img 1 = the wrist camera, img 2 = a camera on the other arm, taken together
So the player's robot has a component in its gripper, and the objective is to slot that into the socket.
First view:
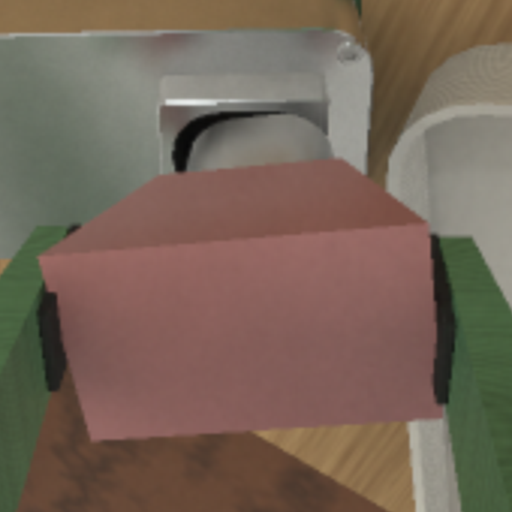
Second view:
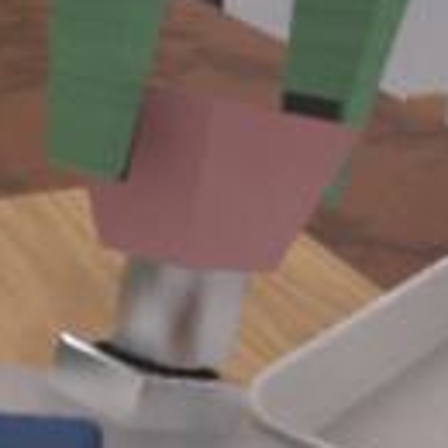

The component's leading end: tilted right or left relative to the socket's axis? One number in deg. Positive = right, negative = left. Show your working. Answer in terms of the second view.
Leading end at [171, 354]
50 mm back along its center line: [216, 122]
If it were straight, that would be at [243, 129]
The difference has a component of 27.8 px left
At about 4.81 px/mm, that's 27.8 / 4.81 = 5.8 mm
Its tail end leans asin(5.8 / 50) = 7° that way, so its leading end points right
Answer: 7
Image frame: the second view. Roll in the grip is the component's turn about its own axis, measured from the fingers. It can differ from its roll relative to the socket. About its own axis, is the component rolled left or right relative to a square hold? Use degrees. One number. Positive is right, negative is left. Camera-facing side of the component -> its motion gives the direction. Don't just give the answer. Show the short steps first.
Across its leading end, its midline runs from [134, 342] to [209, 367]
Square in the fingers, that would run from [138, 342] to [205, 367]
So it's rolled about 8° right
Answer: 8
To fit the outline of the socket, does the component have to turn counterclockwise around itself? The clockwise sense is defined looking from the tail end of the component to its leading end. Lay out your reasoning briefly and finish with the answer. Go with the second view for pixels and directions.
Across its leading end, its midline runs from [134, 342] to [209, 367]
Matched to the socket, that would run from [138, 342] to [205, 367]
So it's rolled about 8° counterclockwise
Answer: No
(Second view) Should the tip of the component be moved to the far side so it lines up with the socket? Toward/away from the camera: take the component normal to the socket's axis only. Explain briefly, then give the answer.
The second view: leading end at [171, 354], socket at [157, 360]
The first view: leading end at [261, 160], socket at [244, 155]
Let g be the gap along the axis, d the offset away from the second view's camera, and s the offset to the right in the second view
s ≈ 2.4 mm
In the second view it looks 2.1 mm out along the axis: 0.98 g + 0.18 d = 2.1
In the first view it looks 3.5 mm across the axis (right is positive): 0.76 d + 0.65 s = 3.5
Solving: g = 1.7 mm, d = 2.6 mm
Answer: No
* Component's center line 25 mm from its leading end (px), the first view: [256, 229]
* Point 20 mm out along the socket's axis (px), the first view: [247, 216]
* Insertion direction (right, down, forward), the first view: [-0.03, -0.51, 0.86]
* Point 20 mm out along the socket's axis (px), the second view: [185, 271]
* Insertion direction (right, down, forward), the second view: [-0.31, 0.94, 0.15]
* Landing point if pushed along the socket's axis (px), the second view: [168, 361]
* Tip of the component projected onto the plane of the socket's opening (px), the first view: [261, 155]
